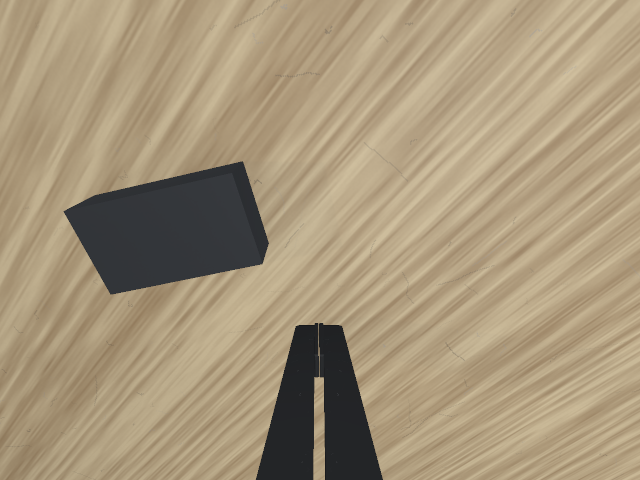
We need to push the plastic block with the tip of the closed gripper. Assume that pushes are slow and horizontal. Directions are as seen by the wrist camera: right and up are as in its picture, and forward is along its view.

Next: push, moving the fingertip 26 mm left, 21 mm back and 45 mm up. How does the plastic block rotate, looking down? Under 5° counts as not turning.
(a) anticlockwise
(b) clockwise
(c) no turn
a

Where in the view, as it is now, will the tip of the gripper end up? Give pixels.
(238, 210)

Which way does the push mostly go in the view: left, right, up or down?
up

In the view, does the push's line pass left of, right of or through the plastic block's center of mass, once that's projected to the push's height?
Right of it

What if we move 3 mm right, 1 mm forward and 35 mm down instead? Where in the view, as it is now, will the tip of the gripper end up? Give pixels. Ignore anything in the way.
(327, 424)
